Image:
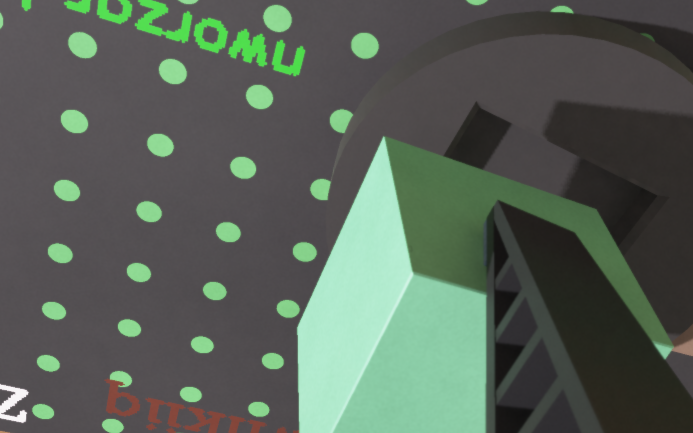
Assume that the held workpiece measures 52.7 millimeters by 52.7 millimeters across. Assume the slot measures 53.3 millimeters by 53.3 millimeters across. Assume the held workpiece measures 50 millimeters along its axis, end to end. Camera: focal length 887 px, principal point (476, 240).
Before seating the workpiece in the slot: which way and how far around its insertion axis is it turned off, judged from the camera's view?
counterclockwise 3.2°

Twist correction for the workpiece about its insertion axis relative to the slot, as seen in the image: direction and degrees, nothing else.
clockwise 3.2°

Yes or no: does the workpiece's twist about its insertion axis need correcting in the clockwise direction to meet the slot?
Yes

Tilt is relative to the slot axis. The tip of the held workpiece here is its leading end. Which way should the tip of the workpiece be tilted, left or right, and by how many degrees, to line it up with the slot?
Right, 8.6 degrees

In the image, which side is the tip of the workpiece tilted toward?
Left

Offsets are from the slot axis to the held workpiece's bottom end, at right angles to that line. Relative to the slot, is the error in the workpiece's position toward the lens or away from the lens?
Toward the lens

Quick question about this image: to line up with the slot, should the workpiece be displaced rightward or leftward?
It should be displaced rightward.

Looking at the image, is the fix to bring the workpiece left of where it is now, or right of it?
The fix is to bring it right.
